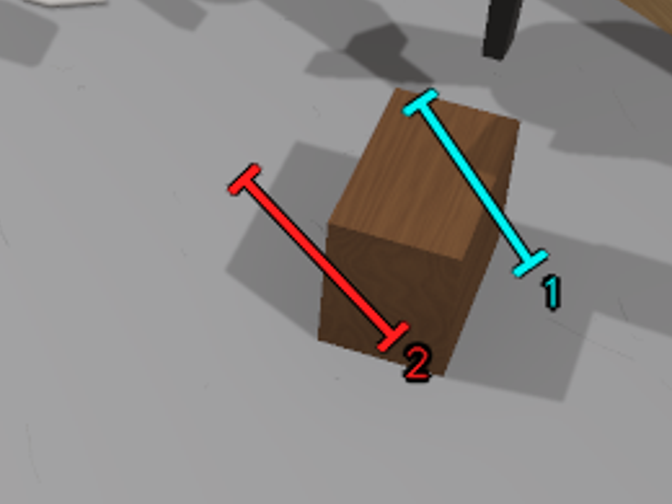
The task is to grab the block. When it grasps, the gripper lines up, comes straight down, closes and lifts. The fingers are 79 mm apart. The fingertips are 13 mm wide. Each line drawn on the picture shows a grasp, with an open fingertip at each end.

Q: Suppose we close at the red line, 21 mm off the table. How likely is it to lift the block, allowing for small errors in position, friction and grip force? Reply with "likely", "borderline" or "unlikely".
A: unlikely
